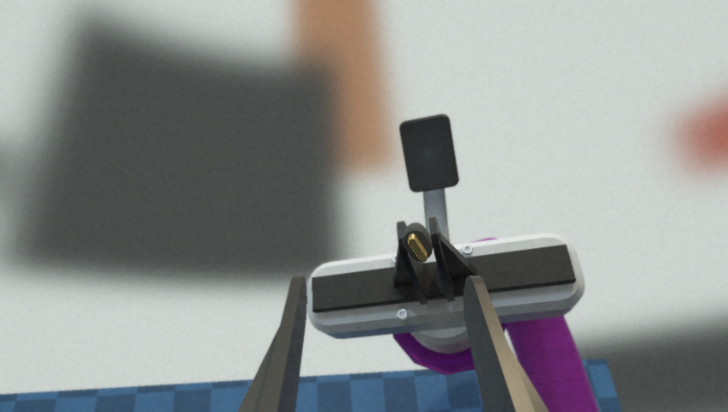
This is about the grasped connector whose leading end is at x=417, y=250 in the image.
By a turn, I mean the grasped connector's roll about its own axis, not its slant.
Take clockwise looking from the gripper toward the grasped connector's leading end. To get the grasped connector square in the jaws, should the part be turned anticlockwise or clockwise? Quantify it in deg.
anticlockwise, 24°
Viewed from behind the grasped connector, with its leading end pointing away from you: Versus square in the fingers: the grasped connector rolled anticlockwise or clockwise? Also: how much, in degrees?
clockwise, 24°
